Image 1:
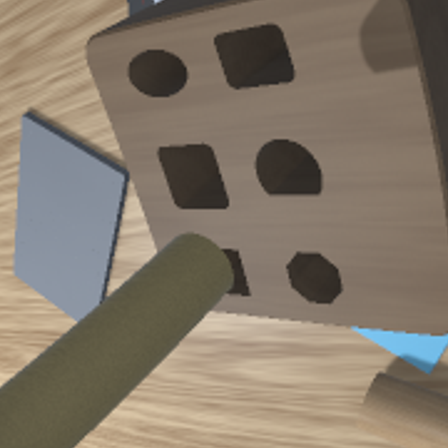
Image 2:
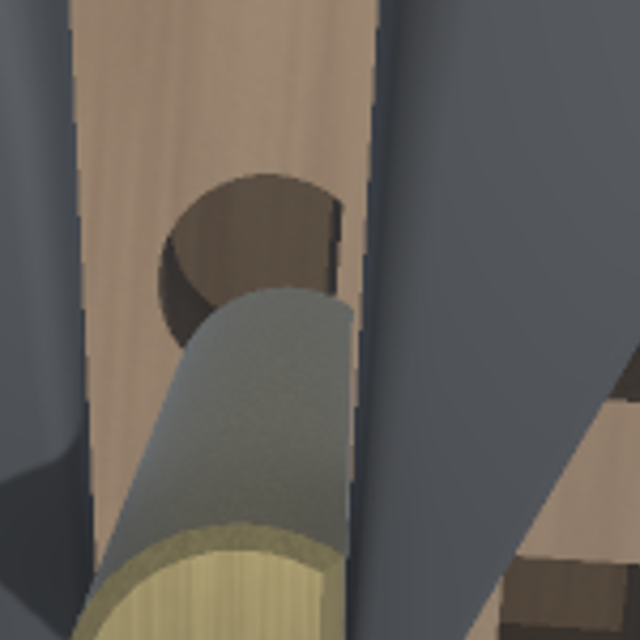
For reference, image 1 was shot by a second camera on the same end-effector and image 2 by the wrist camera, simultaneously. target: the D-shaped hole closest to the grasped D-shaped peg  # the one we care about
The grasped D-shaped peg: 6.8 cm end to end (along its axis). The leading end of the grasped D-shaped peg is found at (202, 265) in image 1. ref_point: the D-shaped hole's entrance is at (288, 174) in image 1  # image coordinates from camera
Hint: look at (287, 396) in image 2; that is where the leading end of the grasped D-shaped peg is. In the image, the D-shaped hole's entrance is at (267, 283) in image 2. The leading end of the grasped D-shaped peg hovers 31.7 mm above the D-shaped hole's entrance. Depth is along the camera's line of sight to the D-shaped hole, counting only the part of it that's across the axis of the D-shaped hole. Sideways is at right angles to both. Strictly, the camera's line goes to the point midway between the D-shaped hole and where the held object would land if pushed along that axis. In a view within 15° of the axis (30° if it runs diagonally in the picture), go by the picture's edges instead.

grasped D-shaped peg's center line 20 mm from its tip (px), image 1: (134, 331)
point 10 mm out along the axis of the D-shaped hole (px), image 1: (265, 197)
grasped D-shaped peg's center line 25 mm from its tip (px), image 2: (274, 478)
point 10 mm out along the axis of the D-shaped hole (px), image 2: (267, 308)
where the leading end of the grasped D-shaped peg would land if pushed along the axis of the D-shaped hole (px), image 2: (286, 305)
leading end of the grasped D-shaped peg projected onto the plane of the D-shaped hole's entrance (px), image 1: (284, 180)

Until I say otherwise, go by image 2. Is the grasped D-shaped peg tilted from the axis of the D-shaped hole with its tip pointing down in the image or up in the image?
down

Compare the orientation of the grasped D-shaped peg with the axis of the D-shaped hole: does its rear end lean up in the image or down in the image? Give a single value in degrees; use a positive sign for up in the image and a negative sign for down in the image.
2

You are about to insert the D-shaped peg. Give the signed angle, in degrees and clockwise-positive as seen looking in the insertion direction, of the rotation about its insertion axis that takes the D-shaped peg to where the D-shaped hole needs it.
+4°

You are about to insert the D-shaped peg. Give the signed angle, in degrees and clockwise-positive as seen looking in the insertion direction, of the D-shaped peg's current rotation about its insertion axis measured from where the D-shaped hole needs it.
-4°

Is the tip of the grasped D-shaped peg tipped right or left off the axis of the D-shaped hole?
right

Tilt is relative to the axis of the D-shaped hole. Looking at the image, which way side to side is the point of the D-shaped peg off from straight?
Right

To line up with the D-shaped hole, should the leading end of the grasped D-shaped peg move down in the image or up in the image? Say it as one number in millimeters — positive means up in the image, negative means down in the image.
1.5

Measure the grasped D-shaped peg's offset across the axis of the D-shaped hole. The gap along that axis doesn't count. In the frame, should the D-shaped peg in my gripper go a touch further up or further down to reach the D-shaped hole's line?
up

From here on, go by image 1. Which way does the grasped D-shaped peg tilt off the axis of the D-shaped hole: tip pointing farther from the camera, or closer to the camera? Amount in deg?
3° farther

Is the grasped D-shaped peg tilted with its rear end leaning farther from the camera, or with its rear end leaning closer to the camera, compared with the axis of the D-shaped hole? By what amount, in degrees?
3° closer
